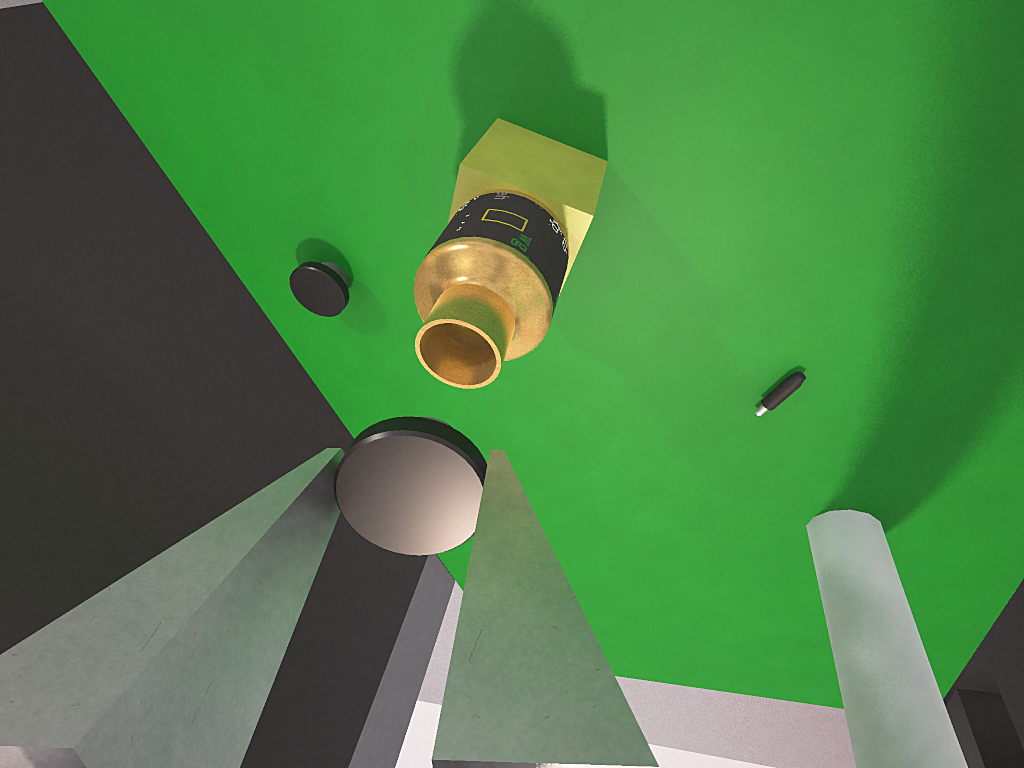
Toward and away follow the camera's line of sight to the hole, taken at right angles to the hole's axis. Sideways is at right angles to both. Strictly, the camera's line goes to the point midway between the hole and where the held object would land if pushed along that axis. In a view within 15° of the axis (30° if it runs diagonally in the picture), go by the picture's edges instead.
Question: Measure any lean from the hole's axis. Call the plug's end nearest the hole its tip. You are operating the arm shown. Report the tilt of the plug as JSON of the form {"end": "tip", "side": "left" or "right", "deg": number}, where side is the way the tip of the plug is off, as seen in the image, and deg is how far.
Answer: {"end": "tip", "side": "left", "deg": 3}

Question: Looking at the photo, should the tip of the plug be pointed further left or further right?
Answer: It should be pointed further right.

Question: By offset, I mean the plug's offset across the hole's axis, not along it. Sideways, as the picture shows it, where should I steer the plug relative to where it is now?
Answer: Further left

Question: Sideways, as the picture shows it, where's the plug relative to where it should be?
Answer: Too far right

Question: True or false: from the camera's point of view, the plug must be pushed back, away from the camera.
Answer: True

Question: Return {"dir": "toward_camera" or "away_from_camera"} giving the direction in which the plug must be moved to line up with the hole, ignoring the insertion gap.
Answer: {"dir": "away_from_camera"}

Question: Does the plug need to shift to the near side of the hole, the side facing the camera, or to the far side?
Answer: far

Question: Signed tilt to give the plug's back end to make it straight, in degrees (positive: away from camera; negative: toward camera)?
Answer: +20°

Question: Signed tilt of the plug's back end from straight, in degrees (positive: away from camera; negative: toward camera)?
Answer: -20°

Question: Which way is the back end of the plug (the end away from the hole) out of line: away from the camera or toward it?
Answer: Toward it
